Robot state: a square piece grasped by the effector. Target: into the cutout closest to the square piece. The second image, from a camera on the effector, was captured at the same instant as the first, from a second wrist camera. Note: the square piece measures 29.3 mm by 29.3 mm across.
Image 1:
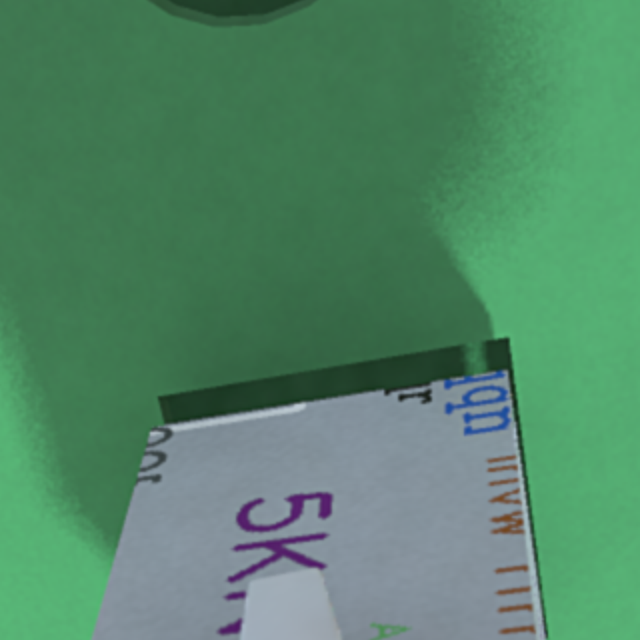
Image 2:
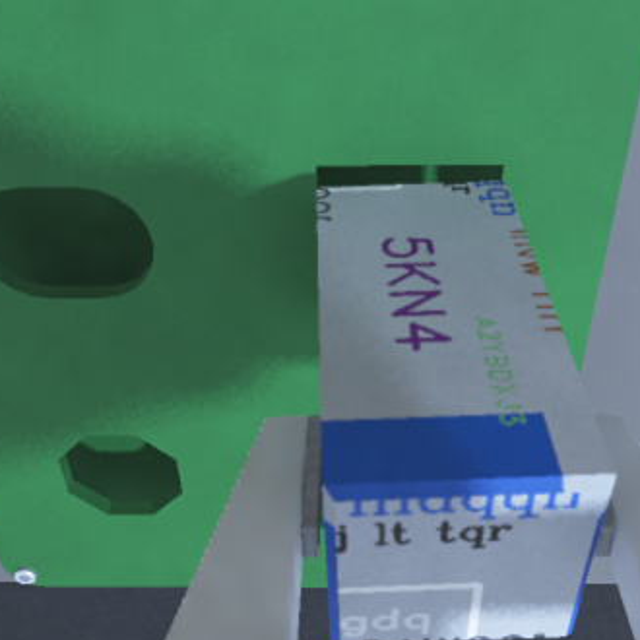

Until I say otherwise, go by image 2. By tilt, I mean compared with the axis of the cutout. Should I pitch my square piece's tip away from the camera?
Yes.
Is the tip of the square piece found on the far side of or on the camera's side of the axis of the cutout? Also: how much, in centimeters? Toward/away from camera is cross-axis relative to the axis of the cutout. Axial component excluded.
far side, 0.01 cm
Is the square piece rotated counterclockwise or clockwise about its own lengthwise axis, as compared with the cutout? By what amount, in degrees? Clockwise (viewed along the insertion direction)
counterclockwise, 0.5°
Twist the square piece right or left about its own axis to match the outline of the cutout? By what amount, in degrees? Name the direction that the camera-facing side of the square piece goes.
right, 0.5°
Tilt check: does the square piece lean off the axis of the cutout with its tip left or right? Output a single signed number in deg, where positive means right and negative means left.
-2.2
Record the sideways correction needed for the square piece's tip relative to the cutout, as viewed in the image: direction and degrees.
Right, 2.2°
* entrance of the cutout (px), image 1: (358, 520)
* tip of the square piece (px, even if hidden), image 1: (356, 542)
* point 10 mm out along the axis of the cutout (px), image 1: (357, 578)
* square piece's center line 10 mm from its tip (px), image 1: (353, 607)
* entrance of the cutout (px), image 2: (406, 243)
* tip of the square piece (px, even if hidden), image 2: (407, 256)
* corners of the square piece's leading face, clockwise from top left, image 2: (324, 190), (495, 183), (481, 316), (329, 321)
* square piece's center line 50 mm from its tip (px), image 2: (448, 499)
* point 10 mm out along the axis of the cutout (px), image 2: (409, 277)
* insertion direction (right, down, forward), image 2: [0.01, -0.59, 0.81]
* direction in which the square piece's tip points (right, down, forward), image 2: [-0.03, -0.61, 0.79]
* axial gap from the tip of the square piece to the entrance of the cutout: 0.38 cm
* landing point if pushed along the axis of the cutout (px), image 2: (406, 244)
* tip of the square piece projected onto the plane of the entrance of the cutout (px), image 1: (357, 521)
